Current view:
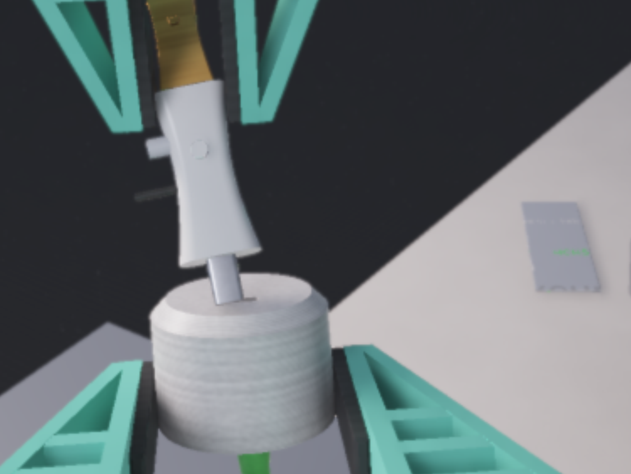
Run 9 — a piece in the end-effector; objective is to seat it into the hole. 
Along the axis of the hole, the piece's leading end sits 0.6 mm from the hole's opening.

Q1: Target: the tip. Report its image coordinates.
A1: x=229, y=302
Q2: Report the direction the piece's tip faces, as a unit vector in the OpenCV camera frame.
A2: [0.20, 0.90, -0.38]
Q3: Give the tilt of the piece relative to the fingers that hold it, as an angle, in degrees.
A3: 52
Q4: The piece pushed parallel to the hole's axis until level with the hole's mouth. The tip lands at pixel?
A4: x=230, y=307
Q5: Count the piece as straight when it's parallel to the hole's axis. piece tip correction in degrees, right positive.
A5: -7
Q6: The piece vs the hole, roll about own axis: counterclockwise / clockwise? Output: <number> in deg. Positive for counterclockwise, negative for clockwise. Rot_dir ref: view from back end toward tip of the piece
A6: 0
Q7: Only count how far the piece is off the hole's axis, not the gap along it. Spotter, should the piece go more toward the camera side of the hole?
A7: No
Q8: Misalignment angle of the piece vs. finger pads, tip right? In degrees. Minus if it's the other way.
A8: 7
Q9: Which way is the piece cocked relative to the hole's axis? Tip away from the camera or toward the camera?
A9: toward
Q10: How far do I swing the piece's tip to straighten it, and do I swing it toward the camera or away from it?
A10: 23°, away from the camera
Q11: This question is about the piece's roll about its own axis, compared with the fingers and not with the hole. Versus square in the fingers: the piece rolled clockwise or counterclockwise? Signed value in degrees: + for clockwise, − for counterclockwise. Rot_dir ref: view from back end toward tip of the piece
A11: 1
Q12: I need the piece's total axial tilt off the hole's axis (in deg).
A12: 24
